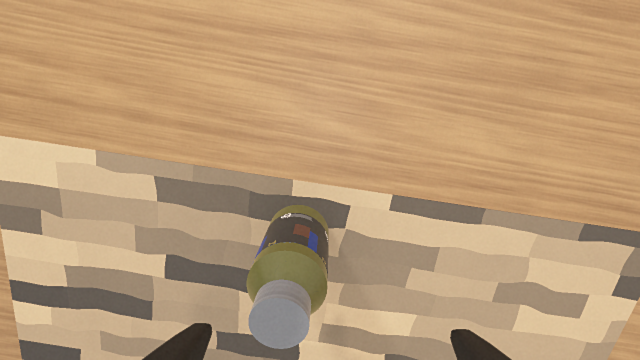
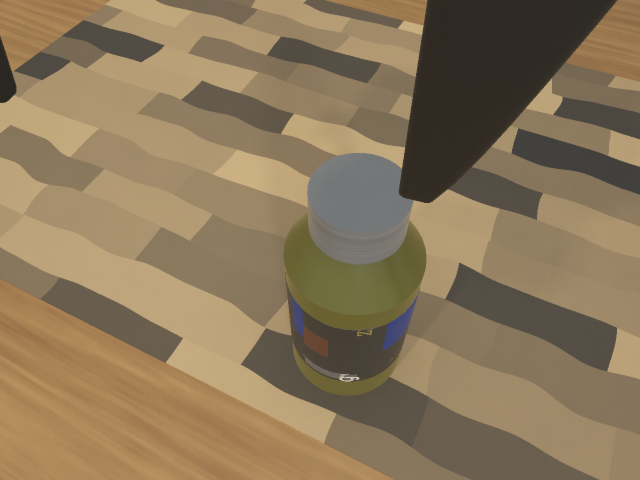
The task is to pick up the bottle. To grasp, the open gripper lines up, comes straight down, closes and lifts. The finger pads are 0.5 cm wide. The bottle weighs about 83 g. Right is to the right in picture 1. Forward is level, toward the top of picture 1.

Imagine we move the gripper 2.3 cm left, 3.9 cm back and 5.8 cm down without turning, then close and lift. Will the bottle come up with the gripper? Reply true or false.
true

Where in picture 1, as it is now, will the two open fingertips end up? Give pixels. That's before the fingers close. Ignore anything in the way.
[215, 309] and [356, 312]

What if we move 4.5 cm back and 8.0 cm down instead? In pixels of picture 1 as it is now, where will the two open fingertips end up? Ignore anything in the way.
[268, 291] and [392, 294]

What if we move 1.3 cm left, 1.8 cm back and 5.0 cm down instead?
[225, 281] and [379, 284]
